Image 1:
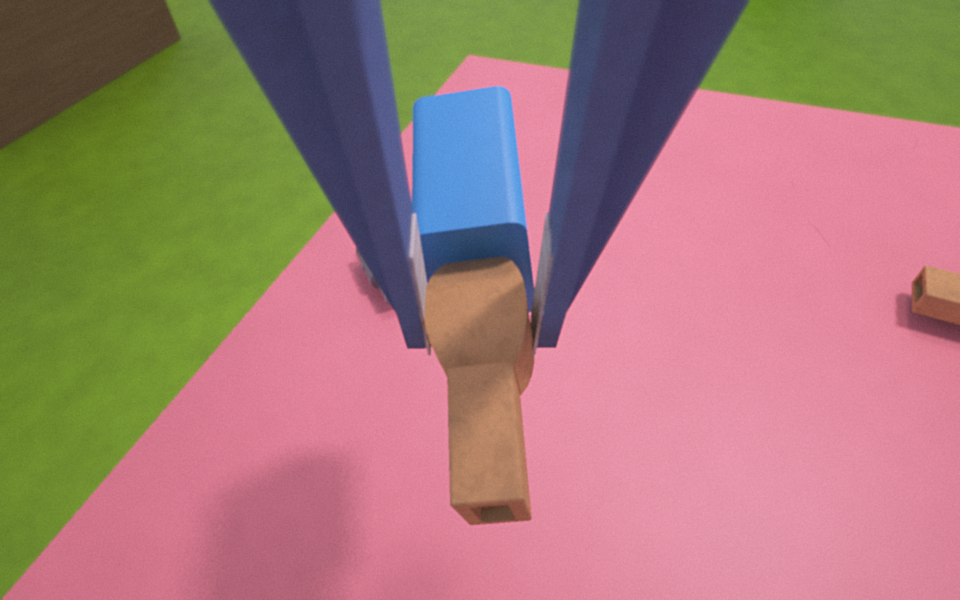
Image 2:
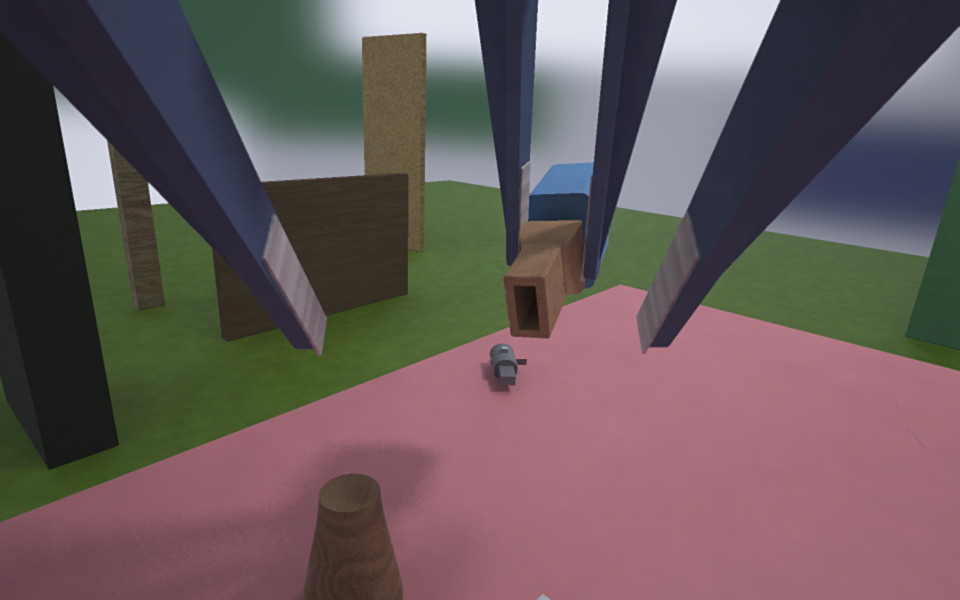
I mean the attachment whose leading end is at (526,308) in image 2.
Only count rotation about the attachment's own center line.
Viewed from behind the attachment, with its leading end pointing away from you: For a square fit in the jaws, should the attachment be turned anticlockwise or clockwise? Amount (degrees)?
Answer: anticlockwise, 8°
